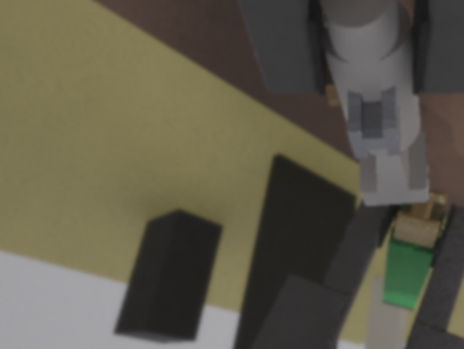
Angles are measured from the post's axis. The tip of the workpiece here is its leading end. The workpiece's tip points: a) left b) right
b
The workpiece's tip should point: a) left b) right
a
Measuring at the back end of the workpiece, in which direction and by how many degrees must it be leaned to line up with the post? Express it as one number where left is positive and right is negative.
-8.6°
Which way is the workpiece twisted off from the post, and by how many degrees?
Counterclockwise, 16.0°
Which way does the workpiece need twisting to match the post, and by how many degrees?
Clockwise, 16.0°
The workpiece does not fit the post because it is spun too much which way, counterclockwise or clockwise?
counterclockwise
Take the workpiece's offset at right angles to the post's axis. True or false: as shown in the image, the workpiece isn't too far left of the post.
False
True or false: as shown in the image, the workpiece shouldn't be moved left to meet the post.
True
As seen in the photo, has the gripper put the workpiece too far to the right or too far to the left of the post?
It has put it too far to the left.
